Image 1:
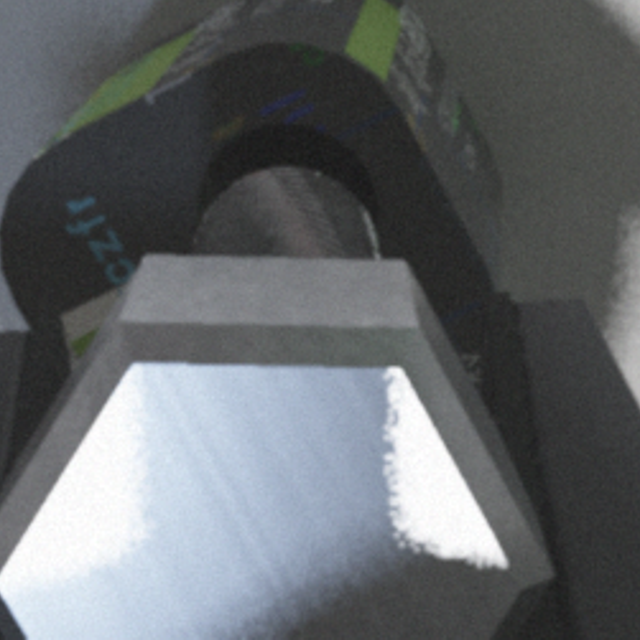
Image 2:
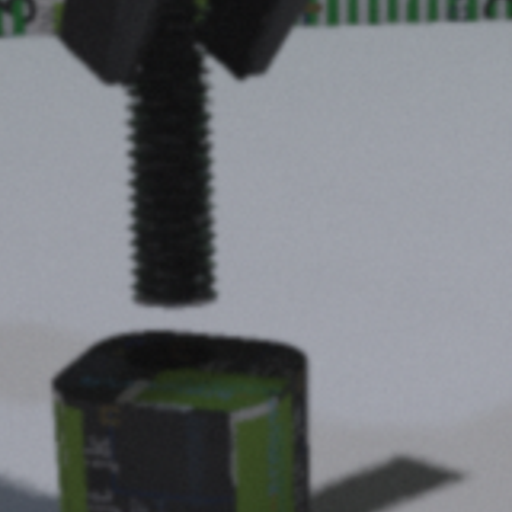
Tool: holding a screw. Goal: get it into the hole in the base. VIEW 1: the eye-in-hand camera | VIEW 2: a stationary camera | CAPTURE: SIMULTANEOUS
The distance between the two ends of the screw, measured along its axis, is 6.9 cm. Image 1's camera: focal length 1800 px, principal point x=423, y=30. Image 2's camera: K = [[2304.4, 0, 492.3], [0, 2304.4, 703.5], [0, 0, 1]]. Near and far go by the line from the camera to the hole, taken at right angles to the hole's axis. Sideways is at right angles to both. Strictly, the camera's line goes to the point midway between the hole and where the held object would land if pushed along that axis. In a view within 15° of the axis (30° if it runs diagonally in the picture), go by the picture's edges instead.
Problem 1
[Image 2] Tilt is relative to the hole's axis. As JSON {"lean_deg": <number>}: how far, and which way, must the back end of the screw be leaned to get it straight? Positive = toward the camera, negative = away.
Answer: {"lean_deg": 8}
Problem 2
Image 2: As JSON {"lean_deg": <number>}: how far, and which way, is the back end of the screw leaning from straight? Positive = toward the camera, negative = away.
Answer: {"lean_deg": -8}
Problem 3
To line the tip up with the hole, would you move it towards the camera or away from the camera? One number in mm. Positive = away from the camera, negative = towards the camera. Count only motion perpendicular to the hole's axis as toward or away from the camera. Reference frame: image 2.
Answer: -0.3
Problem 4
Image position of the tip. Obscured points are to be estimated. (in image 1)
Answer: x=286, y=253
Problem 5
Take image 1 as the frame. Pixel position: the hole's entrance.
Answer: x=287, y=212
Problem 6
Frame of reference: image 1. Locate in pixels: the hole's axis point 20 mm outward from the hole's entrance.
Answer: x=256, y=287
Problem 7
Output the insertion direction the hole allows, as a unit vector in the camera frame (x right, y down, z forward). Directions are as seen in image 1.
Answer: [0.05, -0.21, 0.98]
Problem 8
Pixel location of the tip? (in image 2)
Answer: x=174, y=301
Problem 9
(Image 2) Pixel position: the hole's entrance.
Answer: x=169, y=355
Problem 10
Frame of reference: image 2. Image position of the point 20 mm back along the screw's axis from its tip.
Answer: x=171, y=187
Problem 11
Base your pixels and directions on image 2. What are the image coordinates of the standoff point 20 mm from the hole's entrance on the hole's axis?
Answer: x=165, y=246
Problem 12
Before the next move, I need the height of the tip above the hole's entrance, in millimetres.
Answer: 9.9
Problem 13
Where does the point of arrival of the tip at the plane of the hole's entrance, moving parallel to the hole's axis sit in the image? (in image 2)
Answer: x=176, y=354
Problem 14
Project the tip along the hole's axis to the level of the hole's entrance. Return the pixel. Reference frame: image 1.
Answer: x=299, y=218
